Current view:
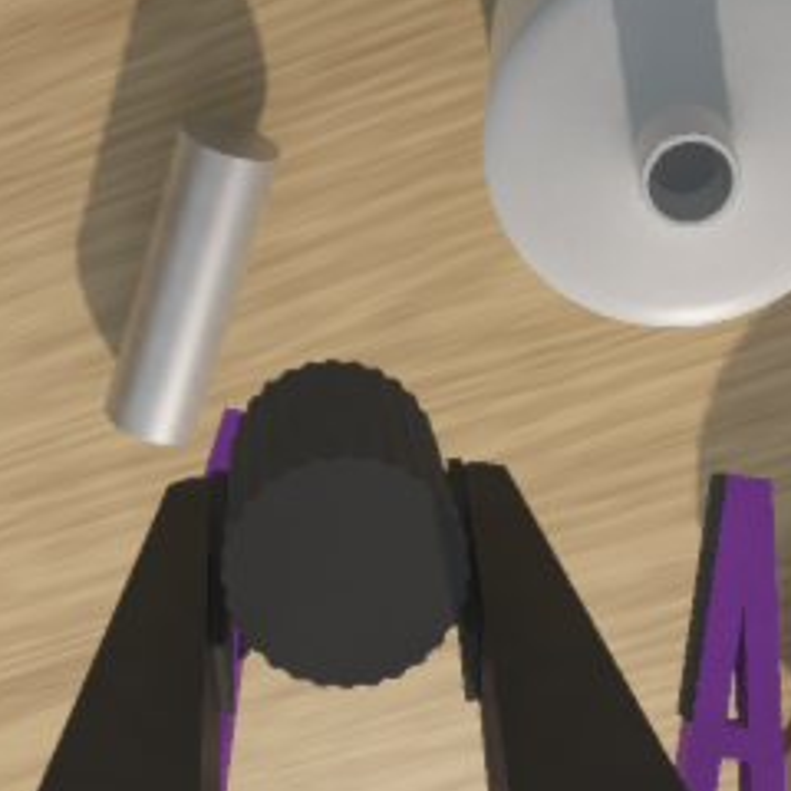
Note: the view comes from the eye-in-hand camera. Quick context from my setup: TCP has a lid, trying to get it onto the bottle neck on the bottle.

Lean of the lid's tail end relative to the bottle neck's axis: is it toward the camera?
yes

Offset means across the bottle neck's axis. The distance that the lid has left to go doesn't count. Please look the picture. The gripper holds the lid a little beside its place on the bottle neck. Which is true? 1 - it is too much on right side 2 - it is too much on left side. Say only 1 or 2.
2
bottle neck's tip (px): (690, 182)
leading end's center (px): (333, 461)
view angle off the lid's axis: 17°
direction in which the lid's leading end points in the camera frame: [-0.03, -0.35, 0.94]
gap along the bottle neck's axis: 68.9 mm
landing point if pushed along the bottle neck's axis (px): (392, 180)
